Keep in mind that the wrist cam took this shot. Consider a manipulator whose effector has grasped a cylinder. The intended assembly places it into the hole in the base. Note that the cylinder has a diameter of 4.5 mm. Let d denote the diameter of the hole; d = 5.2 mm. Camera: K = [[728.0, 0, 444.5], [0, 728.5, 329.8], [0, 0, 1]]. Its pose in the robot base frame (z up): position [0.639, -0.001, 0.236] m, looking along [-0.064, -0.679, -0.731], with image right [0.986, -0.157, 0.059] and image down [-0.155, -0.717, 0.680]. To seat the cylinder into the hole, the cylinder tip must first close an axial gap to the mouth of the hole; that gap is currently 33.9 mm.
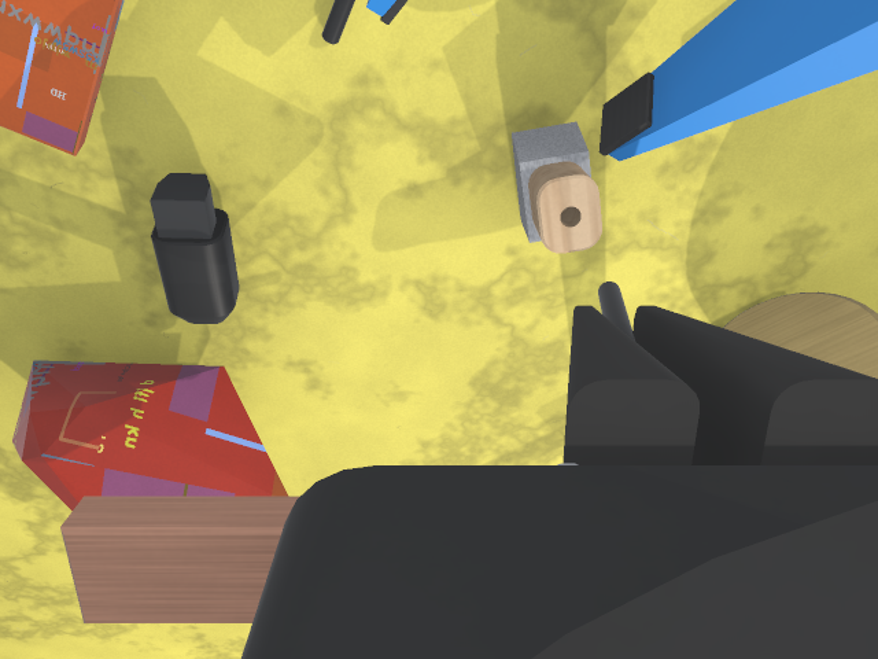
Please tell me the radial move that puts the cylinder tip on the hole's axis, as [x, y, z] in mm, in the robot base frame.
[-1.7, 7.3, -2.7]

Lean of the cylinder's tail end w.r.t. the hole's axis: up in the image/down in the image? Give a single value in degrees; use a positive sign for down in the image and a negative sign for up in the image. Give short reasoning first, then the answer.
Leading end at x=608, y=290
20 mm back along its center line: x=617, y=324
If it were straight, that would be at x=631, y=327
The difference has a component of 3.2 px up in the image
At about 5.12 px/mm, that's 3.2 / 5.12 = 0.6 mm
Its tail end leans asin(0.6 / 20) = 2° that way, so its leading end points down in the image
=> -2

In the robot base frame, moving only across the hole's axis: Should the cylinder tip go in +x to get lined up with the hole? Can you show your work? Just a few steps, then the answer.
Move right ≈ -3.0 mm, along [0.99, -0.16, 0.06]
Move down in the image ≈ -7.4 mm, along [-0.17, -0.92, 0.35]
x: -3.0 × 0.99 + -7.4 × -0.17 = -1.7 mm
=> No

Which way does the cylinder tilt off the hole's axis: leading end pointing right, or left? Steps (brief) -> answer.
Leading end at x=608, y=290
20 mm back along its center line: x=617, y=324
If it were straight, that would be at x=631, y=327
The difference has a component of 14.7 px left
At about 5.49 px/mm, that's 14.7 / 5.49 = 2.7 mm
Its tail end leans asin(2.7 / 20) = 8° that way, so its leading end points right
=> Right

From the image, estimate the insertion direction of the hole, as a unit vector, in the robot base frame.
[0.00, -0.35, -0.94]

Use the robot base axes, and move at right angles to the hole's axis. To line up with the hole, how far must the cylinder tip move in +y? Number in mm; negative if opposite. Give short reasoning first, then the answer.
Move right ≈ -3.0 mm, along [0.99, -0.16, 0.06]
Move down in the image ≈ -7.4 mm, along [-0.17, -0.92, 0.35]
y: -3.0 × -0.16 + -7.4 × -0.92 = 7.3 mm
=> 7.3

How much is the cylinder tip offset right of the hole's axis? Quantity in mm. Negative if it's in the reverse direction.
3.0

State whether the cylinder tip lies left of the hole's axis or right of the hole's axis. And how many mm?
Right, 3.0 mm

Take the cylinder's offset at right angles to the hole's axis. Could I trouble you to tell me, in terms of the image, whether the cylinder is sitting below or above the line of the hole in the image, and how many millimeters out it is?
Below, 7.4 mm

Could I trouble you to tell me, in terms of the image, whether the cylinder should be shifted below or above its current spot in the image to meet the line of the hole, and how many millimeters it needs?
Above, 7.4 mm

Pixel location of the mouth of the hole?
x=570, y=216

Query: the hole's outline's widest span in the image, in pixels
22 px

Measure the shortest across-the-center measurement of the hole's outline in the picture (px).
20 px

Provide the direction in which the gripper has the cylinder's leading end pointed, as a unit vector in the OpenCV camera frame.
[0.13, -0.35, 0.93]

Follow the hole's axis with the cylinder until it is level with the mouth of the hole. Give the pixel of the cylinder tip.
x=580, y=245

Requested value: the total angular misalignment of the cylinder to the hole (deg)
8 degrees
